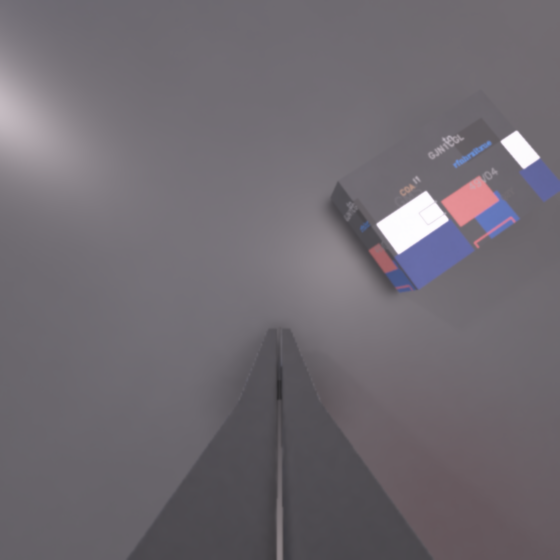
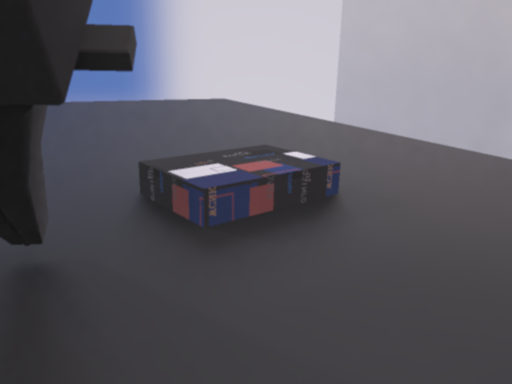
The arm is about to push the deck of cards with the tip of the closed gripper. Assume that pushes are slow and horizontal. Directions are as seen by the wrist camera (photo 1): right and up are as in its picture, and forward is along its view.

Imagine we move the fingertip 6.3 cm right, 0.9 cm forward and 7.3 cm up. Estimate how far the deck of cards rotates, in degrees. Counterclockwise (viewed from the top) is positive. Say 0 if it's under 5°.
-13

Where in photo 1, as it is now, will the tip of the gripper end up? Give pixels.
(399, 194)

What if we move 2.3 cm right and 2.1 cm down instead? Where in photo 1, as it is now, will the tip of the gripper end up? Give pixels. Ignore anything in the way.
(326, 379)
